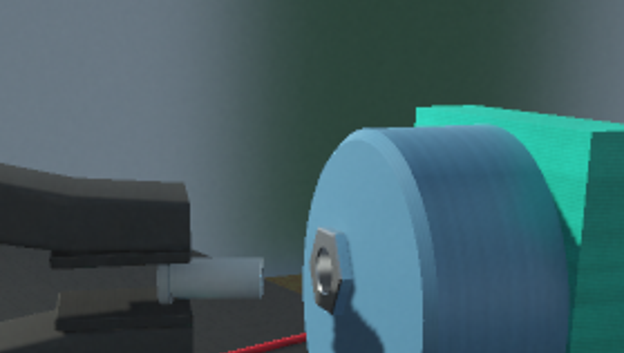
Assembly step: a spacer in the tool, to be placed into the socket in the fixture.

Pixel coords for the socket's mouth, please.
(323, 270)
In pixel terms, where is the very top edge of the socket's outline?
(322, 248)
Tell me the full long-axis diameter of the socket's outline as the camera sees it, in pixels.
44 px
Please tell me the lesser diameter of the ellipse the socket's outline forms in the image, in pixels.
15 px
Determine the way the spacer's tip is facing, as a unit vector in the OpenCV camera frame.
[0.99, 0.03, -0.16]
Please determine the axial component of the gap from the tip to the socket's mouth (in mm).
10 mm
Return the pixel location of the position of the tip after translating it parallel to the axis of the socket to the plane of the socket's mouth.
(314, 274)
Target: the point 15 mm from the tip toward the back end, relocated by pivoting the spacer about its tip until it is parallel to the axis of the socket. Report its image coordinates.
(185, 283)
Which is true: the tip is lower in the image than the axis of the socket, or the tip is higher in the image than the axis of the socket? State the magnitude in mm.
lower, 1 mm
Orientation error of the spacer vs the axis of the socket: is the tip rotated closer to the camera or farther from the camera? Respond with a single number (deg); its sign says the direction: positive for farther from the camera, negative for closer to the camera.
-21
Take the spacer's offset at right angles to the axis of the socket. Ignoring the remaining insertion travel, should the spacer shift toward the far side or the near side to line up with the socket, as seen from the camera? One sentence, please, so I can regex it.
It should shift toward the near side.
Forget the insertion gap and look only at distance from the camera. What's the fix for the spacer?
Move it toward the camera.
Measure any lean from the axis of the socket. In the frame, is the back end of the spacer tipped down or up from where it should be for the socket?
up
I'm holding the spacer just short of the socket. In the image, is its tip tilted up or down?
Down
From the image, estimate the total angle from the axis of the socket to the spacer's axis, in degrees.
21°
